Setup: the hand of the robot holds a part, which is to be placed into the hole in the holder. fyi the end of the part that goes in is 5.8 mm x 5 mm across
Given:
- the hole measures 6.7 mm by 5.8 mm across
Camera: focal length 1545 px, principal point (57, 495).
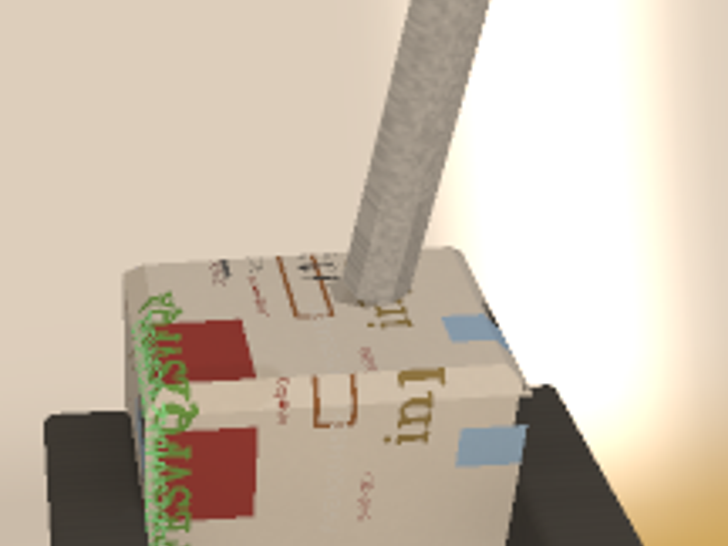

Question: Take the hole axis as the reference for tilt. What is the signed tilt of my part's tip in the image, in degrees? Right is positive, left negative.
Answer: -8°
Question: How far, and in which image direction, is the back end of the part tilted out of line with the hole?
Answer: 8° to the right
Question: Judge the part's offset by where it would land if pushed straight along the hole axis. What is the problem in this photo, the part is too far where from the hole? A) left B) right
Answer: B
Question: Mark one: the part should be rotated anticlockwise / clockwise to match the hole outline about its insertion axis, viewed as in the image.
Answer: clockwise
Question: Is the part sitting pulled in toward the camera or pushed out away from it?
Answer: Pulled in toward the camera, 14 mm.
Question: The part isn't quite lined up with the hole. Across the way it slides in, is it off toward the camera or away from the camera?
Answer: toward
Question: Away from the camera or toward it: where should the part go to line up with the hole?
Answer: Away from it
